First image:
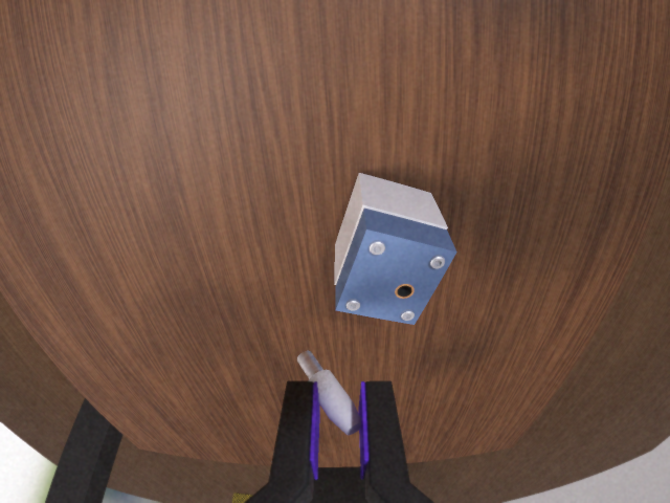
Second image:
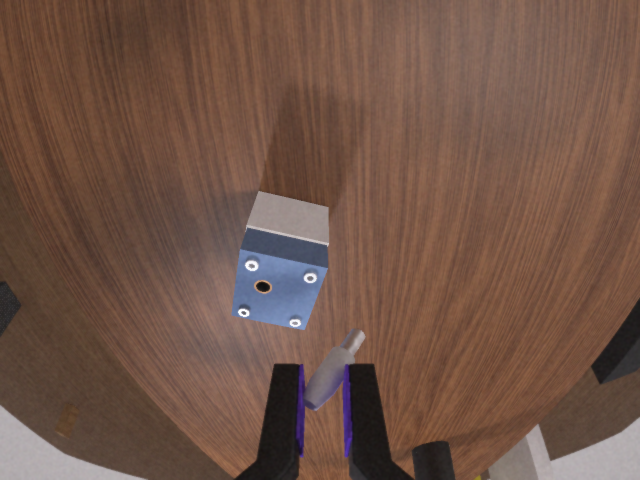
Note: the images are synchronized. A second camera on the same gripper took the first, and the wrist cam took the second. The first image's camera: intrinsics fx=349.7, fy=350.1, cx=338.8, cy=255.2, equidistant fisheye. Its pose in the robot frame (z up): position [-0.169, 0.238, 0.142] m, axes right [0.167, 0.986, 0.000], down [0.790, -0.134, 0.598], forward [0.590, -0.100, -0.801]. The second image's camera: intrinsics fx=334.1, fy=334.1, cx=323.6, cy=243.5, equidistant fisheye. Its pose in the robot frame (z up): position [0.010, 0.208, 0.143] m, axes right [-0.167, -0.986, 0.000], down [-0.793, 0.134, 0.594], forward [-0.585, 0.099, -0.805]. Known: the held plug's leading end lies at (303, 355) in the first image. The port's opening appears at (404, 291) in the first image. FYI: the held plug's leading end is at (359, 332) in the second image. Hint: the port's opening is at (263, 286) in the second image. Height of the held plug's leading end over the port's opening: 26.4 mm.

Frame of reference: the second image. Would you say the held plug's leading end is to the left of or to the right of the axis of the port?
Right
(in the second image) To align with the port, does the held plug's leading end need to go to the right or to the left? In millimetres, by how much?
35.9 mm left
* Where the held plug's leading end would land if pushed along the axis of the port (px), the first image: (308, 299)
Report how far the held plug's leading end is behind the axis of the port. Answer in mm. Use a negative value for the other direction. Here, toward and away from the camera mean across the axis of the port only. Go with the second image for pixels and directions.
-6.7
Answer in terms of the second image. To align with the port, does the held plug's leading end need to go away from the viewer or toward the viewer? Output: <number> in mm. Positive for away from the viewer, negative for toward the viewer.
6.7
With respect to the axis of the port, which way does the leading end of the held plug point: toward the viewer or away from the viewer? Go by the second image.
Toward
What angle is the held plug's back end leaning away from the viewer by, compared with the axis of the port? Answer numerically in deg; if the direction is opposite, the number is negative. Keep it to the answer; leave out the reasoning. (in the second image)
3
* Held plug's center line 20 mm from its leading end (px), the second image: (328, 376)
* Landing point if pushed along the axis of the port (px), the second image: (353, 279)
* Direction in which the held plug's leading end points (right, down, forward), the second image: [0.51, -0.51, 0.69]
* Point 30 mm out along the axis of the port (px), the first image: (417, 354)
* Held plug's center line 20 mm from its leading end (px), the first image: (334, 400)
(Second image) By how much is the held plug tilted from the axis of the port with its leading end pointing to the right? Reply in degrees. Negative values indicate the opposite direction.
31
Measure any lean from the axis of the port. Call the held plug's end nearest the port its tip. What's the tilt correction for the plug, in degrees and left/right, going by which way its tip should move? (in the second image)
31° left
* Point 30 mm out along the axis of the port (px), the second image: (251, 346)
